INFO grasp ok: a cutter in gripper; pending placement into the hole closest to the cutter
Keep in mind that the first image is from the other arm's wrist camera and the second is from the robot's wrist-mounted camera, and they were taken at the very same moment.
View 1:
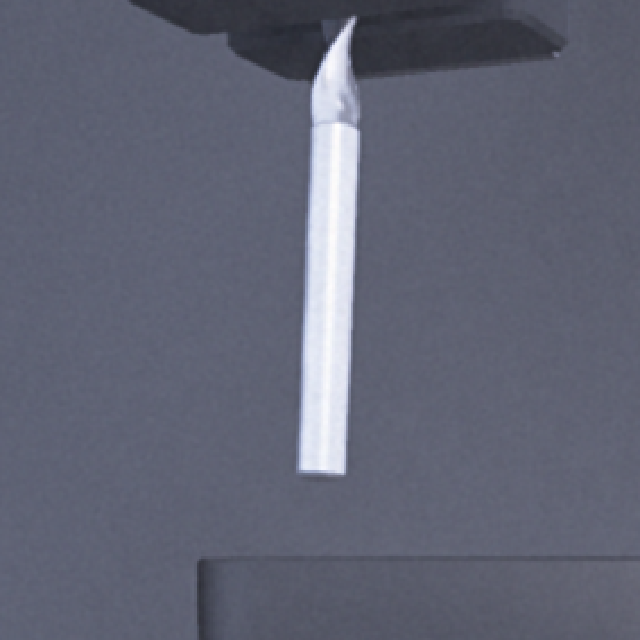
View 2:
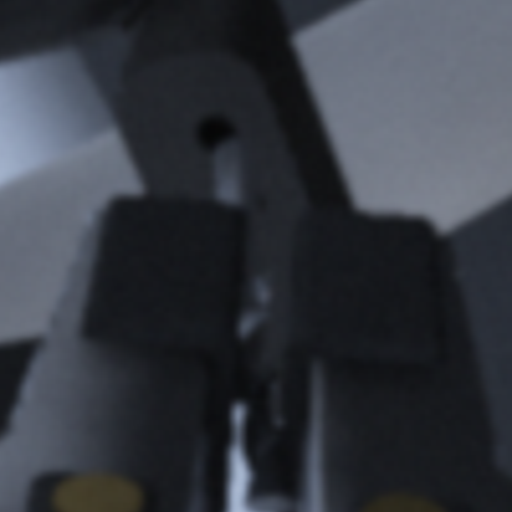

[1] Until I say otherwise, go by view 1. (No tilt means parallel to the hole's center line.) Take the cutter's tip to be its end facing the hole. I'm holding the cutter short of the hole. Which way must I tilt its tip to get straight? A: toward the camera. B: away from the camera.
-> B

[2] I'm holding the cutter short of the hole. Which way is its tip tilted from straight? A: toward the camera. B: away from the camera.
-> A

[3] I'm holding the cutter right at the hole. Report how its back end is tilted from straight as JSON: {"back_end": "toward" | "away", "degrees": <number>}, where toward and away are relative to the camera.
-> {"back_end": "away", "degrees": 4.2}

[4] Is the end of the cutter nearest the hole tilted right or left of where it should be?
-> left

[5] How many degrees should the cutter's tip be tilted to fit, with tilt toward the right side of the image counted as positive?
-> 2.7°

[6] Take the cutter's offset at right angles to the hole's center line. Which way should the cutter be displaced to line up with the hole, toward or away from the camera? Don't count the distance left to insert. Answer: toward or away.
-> toward

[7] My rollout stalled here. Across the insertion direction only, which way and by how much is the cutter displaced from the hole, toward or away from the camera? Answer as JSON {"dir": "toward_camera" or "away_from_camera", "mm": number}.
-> {"dir": "away_from_camera", "mm": 1.7}
